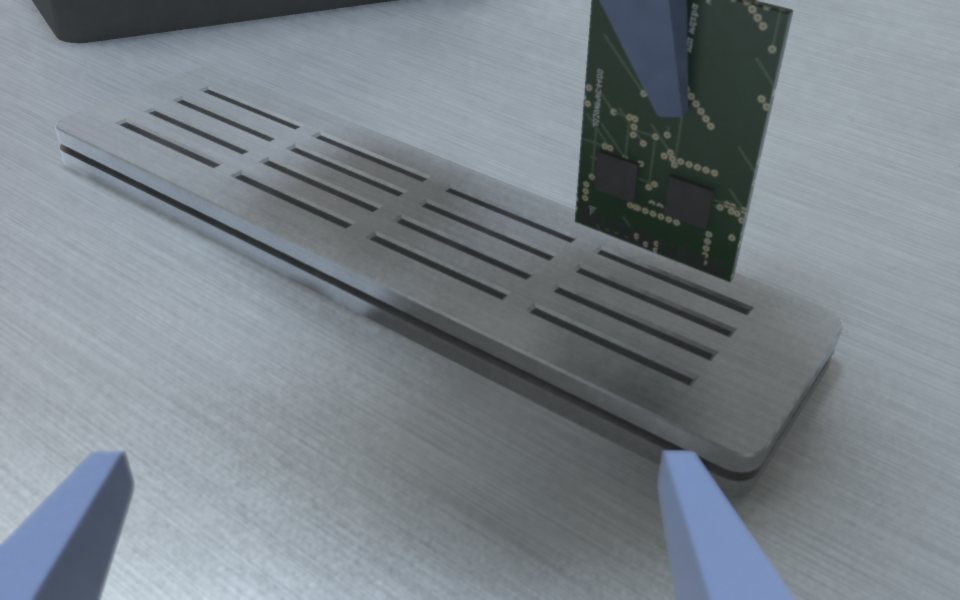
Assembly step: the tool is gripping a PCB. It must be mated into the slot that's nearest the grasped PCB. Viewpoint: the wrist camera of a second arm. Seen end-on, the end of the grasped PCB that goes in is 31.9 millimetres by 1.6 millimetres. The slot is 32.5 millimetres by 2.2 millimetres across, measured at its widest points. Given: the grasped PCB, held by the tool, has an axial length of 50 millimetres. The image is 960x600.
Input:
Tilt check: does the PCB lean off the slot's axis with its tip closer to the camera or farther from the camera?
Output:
farther

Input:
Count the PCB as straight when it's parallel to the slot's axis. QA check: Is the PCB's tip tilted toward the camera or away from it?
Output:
The tip is tilted 6° away from the camera.

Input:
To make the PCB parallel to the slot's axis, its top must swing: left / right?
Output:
right
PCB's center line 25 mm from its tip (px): (668, 131)
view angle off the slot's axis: 55°
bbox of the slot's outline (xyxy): [575, 265, 732, 334]
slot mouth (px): (651, 298)
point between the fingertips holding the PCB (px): (678, 110)

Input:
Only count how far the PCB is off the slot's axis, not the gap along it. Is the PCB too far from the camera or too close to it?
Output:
Too close to the camera, by 0.8 mm.

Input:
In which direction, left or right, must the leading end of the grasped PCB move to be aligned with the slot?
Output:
right

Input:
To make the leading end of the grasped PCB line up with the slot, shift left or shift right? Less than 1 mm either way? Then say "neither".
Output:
right
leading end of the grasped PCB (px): (651, 249)
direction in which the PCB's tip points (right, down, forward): [0.00, 0.75, 0.66]
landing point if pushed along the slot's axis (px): (641, 298)
